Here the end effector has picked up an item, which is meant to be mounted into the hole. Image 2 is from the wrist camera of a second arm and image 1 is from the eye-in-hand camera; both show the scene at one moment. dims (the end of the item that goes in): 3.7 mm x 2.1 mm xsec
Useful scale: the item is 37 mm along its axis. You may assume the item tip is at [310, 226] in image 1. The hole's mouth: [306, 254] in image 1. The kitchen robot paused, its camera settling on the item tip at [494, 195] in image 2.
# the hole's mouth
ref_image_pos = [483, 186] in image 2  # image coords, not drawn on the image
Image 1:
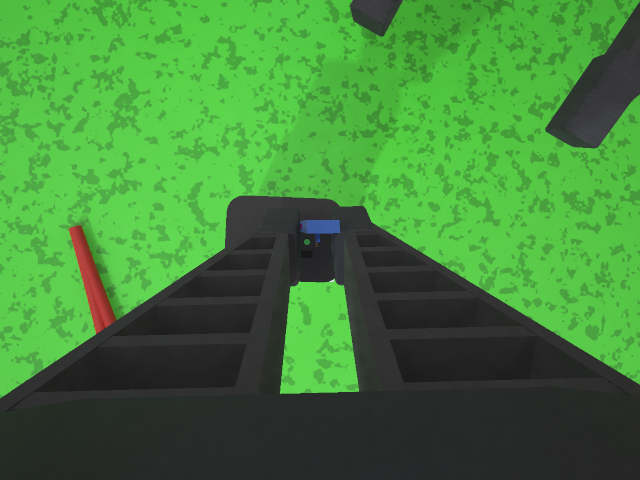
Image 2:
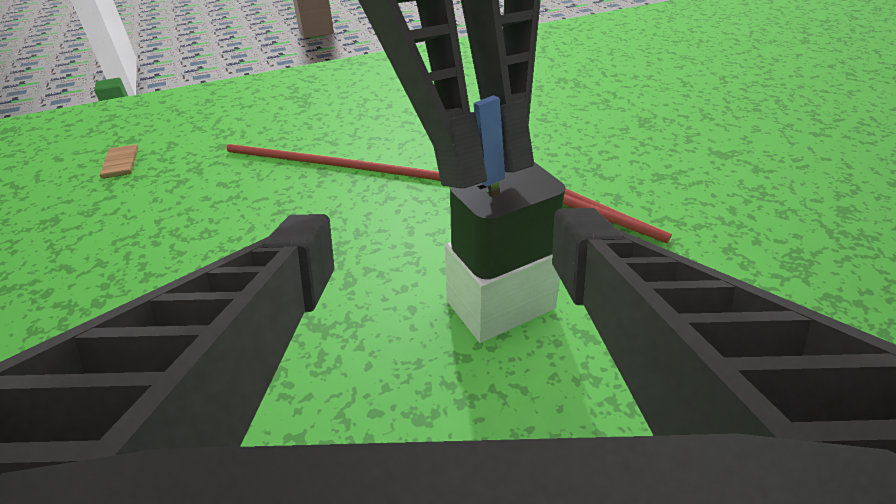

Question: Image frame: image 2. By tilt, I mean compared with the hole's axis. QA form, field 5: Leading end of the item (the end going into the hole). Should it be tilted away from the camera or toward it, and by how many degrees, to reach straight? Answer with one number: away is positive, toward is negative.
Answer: 2.9°

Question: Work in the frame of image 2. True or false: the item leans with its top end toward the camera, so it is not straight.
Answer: False

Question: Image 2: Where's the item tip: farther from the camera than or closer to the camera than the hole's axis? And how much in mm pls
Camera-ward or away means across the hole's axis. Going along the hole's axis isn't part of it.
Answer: 8.4 mm closer

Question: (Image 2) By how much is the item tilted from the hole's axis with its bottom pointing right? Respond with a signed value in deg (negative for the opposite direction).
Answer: 6.1

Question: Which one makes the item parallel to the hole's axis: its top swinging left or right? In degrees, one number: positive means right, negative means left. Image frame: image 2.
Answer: 6.1
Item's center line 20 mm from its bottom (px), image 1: [316, 226]
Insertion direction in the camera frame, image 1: [-0.06, 0.07, 1.00]
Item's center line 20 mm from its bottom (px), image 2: [490, 146]
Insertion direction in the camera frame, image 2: [0.02, 0.76, 0.65]
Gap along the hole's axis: 1.8 mm
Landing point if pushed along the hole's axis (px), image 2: [494, 199]
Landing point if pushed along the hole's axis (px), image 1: [310, 226]
